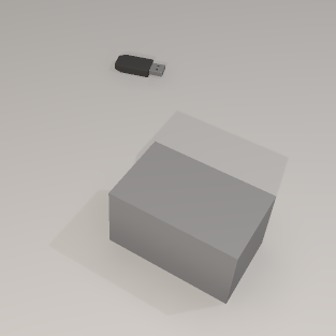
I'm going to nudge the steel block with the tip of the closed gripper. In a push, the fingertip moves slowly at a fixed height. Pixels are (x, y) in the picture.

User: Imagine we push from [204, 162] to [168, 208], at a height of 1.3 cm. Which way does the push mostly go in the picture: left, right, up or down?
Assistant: down

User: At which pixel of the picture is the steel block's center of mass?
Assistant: [189, 219]

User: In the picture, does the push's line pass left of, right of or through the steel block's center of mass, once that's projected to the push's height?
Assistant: Left of it

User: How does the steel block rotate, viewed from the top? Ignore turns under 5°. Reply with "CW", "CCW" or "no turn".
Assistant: CCW
